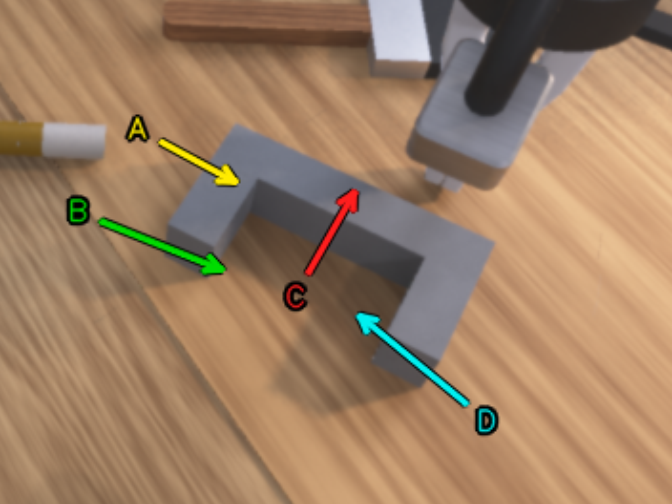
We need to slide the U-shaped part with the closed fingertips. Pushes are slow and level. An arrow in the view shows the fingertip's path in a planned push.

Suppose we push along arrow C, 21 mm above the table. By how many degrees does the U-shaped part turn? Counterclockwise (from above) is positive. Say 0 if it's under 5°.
0
